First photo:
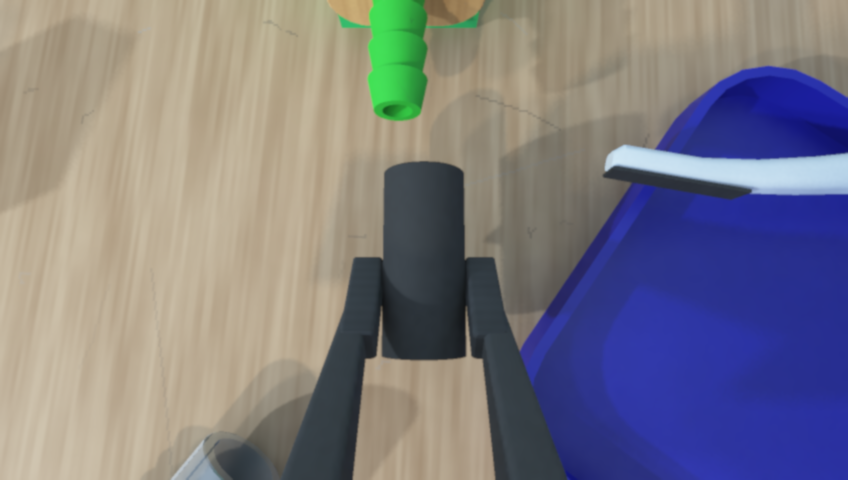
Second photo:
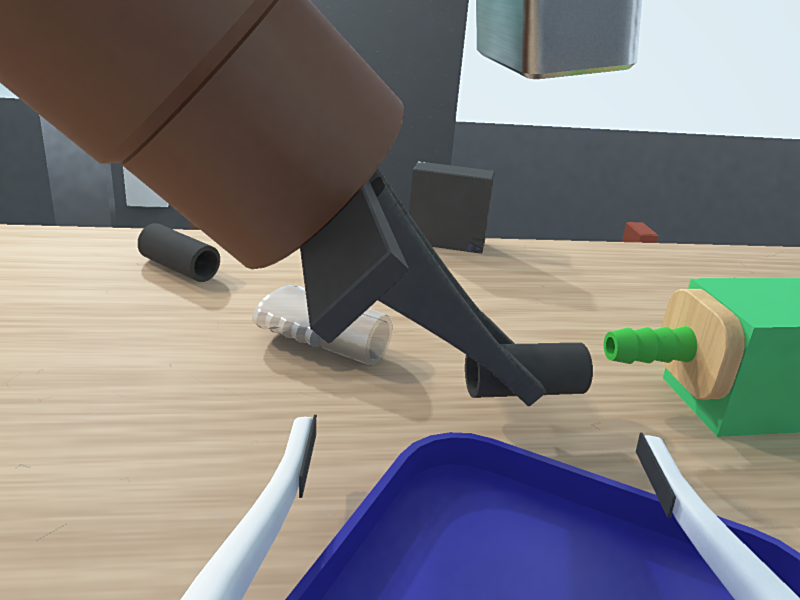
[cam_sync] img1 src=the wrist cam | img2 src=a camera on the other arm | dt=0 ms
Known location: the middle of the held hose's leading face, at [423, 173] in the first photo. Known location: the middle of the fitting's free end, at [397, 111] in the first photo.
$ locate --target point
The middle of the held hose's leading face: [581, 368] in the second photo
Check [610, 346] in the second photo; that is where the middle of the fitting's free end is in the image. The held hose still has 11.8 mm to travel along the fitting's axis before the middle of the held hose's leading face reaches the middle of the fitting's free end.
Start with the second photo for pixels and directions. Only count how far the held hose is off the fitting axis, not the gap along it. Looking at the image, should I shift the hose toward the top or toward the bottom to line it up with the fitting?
Shift it toward the top of the image.

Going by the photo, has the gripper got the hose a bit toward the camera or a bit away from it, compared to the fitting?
A bit toward the camera, 2 mm.

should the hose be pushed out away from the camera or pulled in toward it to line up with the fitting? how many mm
pushed out away from the camera, 2 mm

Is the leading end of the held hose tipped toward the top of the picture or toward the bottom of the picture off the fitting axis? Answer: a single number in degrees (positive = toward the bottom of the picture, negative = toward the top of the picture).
0

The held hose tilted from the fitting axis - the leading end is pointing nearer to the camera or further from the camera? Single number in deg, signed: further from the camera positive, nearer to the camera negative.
0
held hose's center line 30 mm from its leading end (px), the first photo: [423, 315]
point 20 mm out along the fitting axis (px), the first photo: [396, 205]
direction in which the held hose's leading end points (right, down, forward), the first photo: [0.00, -0.99, 0.15]
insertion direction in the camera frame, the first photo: [0.00, -0.99, 0.15]
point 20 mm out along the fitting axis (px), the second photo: [555, 347]
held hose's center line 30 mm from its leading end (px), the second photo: [495, 370]
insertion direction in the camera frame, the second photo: [0.98, -0.01, 0.19]
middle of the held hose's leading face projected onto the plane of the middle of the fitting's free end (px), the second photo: [614, 367]
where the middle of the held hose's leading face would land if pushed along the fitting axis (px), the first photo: [423, 120]

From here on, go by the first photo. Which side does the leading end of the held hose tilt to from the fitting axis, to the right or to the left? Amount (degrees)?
0°
